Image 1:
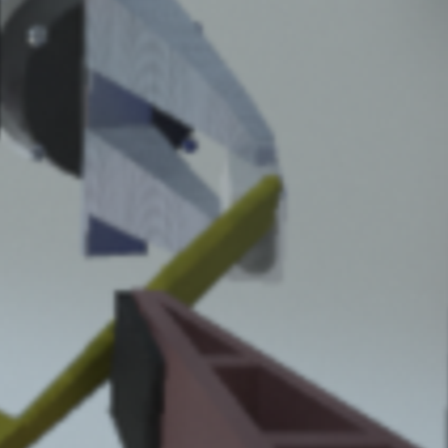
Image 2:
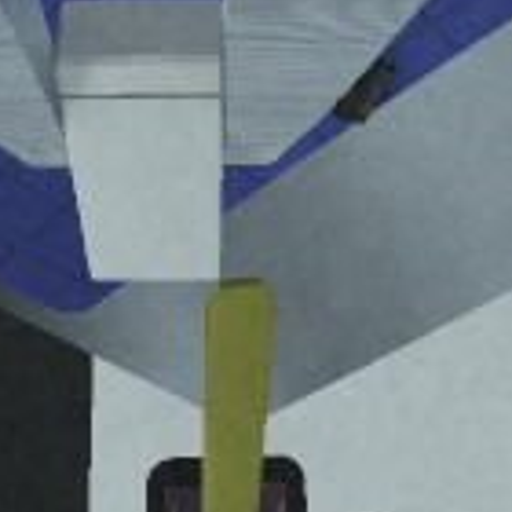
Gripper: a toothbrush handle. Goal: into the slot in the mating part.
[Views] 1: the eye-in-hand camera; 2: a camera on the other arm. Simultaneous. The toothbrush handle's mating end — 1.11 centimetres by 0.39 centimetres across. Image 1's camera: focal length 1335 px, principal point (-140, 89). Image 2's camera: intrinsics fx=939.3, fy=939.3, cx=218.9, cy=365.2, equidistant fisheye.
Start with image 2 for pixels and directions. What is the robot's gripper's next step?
Swing the toothbrush handle's tail end 20° away from the viewer, pivoting on its leading end. Roll it 10° anticlockwise, as seen from its tail end. Shift the toothbrush handle 1.25 cm to the left and 0.18 cm toward the viewer. Then push it straight in.
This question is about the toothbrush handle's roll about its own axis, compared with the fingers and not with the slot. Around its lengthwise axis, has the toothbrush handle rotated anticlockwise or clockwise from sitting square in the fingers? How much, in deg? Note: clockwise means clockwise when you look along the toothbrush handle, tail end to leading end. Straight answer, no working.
clockwise, 8°
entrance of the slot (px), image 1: (256, 238)
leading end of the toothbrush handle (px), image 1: (274, 196)
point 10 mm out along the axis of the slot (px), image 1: (259, 256)
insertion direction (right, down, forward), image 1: [0.23, -0.23, 0.95]
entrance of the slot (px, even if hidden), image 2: (156, 248)
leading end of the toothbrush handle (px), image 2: (241, 282)
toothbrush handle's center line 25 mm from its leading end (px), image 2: (236, 399)
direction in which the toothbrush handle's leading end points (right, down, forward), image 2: [0.02, -0.74, -0.67]
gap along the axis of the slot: 1.20 cm
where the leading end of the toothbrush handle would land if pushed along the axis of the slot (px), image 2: (244, 237)
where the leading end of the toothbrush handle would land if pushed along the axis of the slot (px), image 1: (270, 177)
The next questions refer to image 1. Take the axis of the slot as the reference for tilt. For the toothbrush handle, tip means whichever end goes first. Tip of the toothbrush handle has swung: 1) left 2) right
2
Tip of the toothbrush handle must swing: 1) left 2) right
1
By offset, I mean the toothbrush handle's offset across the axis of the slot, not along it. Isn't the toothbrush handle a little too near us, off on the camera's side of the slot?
Yes
